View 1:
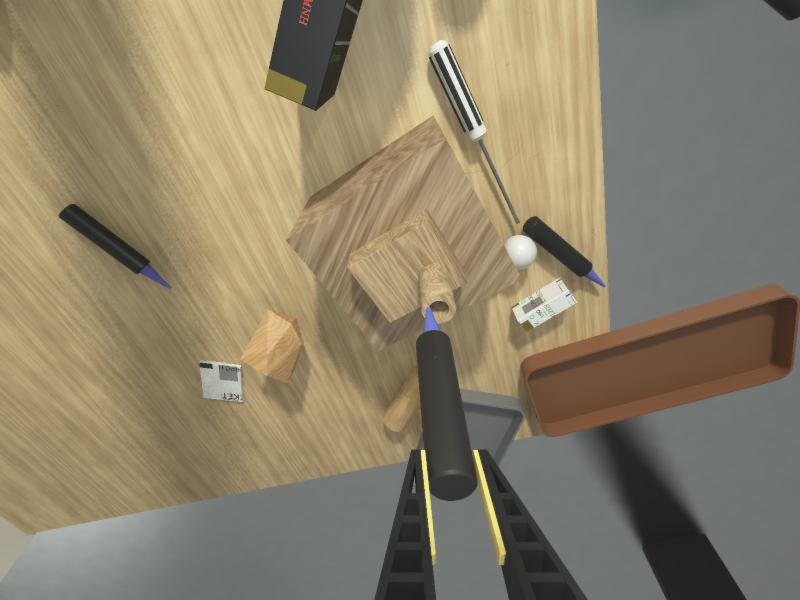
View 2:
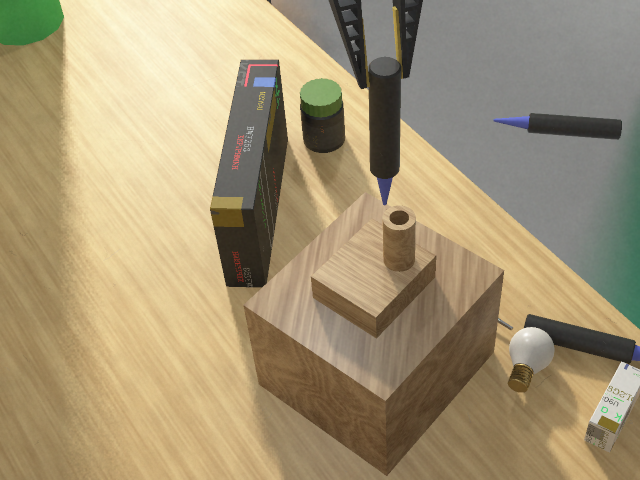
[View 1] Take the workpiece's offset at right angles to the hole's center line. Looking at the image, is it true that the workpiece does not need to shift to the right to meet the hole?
No
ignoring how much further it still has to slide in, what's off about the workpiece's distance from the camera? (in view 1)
it's too close
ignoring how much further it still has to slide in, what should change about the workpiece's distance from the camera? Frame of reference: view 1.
make it farther
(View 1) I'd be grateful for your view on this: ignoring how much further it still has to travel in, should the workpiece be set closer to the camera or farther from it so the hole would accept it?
farther
